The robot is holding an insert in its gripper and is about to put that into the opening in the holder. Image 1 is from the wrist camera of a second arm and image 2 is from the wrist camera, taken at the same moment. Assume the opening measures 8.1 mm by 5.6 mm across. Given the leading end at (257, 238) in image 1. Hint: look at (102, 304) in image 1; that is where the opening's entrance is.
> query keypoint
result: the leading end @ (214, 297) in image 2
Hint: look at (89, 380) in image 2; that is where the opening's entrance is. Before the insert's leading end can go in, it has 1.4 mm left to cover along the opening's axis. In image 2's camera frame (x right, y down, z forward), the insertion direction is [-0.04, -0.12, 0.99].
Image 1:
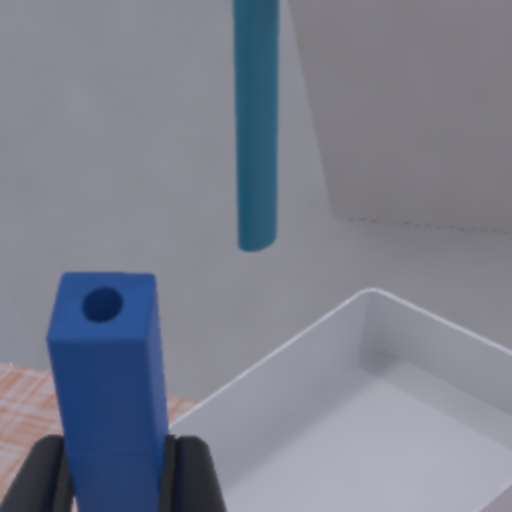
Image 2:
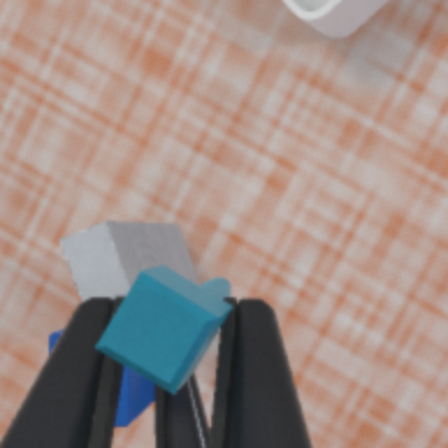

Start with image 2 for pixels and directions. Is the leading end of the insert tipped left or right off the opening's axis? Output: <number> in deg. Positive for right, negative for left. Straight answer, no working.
0
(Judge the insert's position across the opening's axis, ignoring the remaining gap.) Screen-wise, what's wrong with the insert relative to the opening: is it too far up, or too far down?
It's too far up on the screen.
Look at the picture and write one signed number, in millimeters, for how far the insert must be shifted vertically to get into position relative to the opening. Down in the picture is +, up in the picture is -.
+14.0 mm
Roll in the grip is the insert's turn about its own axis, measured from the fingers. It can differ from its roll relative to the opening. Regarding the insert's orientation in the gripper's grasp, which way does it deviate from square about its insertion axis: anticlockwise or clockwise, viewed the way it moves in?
Clockwise
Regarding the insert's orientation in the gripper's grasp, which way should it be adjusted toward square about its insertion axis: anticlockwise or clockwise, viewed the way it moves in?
Anticlockwise
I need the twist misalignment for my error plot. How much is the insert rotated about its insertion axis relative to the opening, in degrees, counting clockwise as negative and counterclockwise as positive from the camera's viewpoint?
-31°
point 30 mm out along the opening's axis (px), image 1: (74, 94)
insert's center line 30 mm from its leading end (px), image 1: (256, 33)
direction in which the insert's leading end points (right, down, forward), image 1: [-0.01, 0.70, 0.71]
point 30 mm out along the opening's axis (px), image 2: (46, 407)
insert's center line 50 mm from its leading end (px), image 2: (171, 323)
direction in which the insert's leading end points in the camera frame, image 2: [-0.04, -0.12, 0.99]
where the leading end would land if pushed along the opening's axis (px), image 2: (215, 297)
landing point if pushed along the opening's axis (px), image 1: (257, 247)
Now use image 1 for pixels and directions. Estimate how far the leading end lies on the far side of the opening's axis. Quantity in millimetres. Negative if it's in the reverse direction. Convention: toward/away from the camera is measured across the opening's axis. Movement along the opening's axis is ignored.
12.2
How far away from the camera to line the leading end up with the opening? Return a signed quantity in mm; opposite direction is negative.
-12.2
